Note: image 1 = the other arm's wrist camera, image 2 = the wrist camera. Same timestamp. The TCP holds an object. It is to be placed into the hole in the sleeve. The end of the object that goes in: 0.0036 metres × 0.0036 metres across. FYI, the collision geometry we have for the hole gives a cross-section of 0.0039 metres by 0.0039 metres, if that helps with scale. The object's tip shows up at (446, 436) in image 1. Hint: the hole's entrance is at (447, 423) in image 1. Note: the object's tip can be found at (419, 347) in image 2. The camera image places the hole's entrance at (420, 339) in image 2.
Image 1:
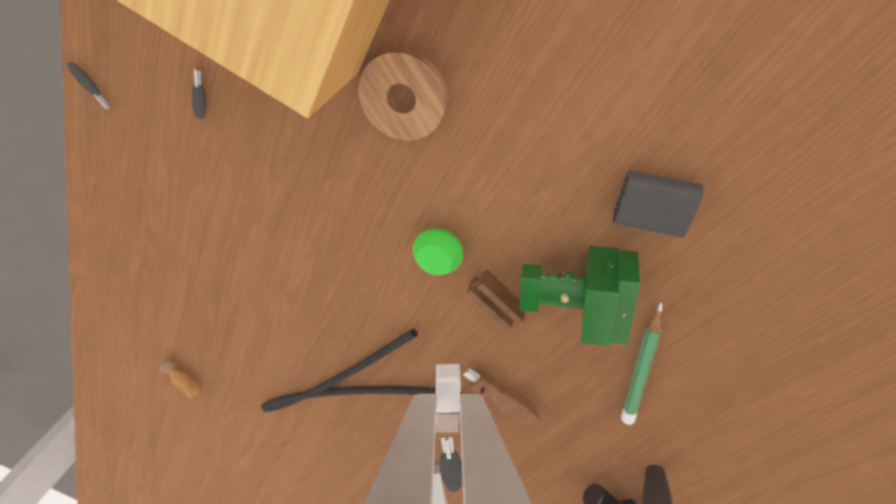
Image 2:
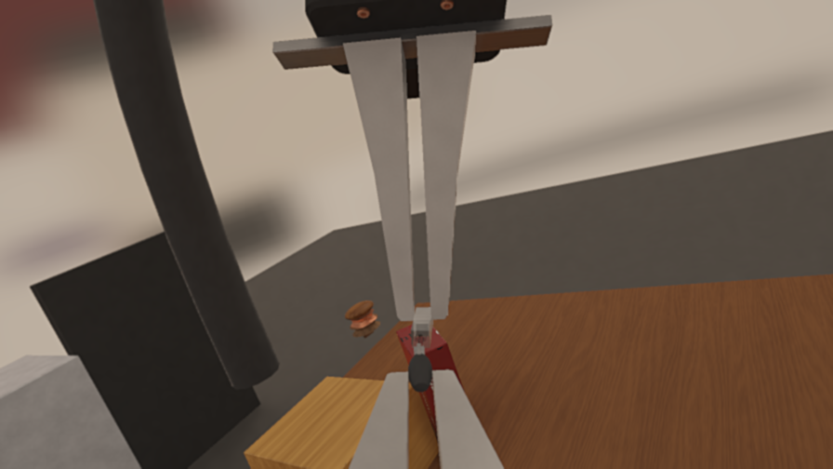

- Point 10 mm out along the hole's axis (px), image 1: (446, 442)
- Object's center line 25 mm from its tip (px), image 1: (453, 482)
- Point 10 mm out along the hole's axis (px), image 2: (418, 352)
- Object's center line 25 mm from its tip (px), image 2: (420, 382)
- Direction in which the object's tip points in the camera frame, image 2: [-0.01, -0.18, 0.98]
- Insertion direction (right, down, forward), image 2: [0.08, -0.23, 0.97]
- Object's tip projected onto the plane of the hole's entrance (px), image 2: (420, 339)
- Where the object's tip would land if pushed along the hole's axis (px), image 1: (447, 423)

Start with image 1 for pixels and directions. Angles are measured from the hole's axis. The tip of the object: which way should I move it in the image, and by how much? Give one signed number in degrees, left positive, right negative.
-6°

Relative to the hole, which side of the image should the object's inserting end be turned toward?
Right

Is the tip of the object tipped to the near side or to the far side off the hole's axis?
Far side

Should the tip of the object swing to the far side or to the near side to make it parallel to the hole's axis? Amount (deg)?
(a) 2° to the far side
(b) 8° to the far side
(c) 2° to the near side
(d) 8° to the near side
c
